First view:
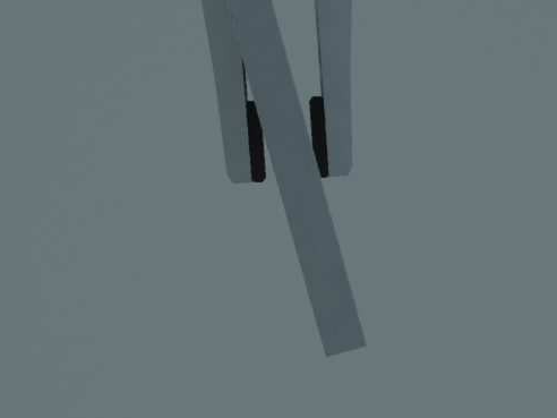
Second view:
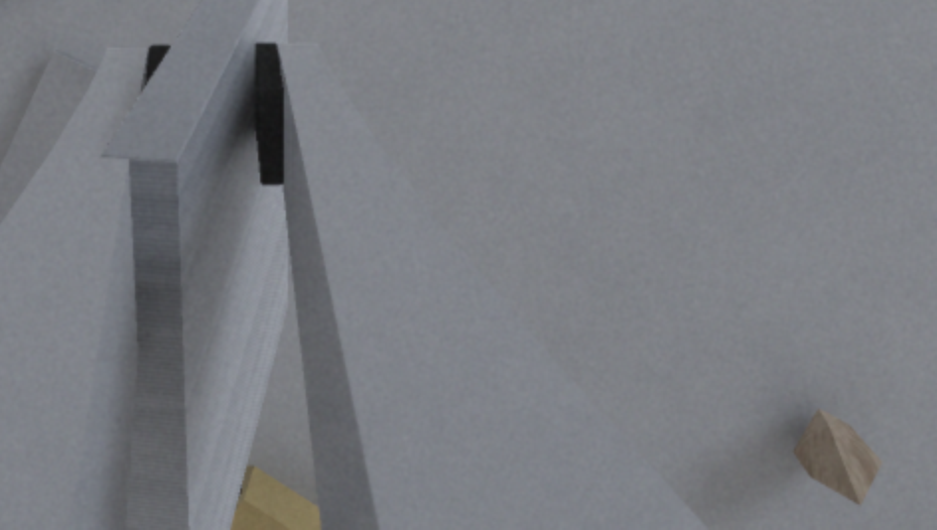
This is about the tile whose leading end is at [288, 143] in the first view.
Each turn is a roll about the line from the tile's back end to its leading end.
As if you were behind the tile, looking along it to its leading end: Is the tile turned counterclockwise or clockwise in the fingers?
clockwise

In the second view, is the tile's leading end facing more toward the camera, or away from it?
away

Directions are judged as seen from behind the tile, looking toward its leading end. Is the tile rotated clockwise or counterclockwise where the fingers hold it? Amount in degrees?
clockwise, 11 degrees
